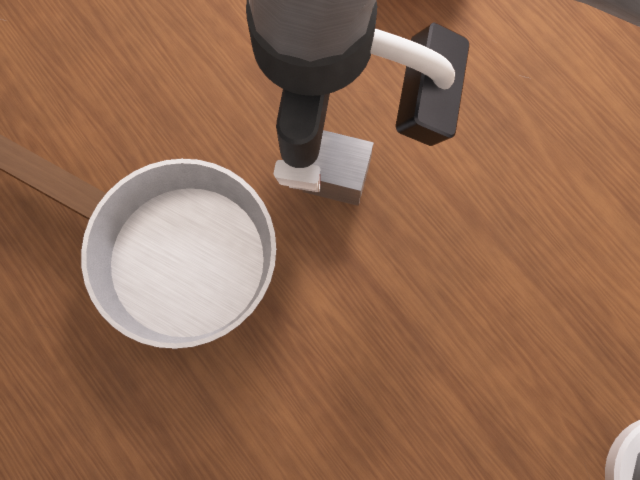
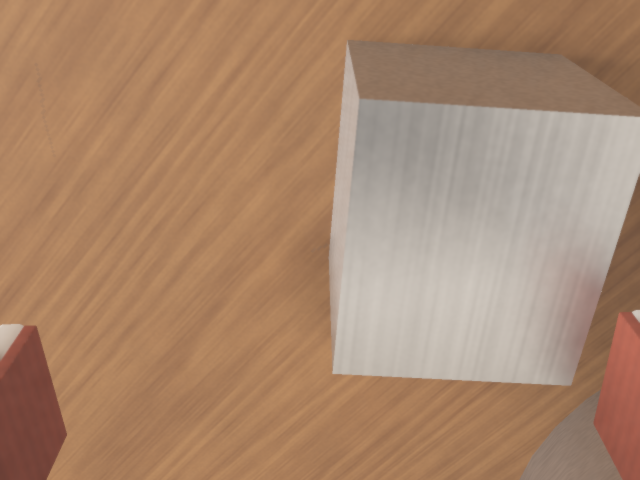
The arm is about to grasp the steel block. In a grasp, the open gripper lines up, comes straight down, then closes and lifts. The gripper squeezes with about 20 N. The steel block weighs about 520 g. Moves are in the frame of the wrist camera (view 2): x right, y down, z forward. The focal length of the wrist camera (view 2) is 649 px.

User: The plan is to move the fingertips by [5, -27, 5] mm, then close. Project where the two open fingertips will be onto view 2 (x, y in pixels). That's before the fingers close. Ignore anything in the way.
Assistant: [93, 211] and [619, 198]

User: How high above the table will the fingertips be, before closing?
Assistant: 21 mm

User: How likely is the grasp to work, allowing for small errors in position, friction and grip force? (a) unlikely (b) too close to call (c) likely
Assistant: c
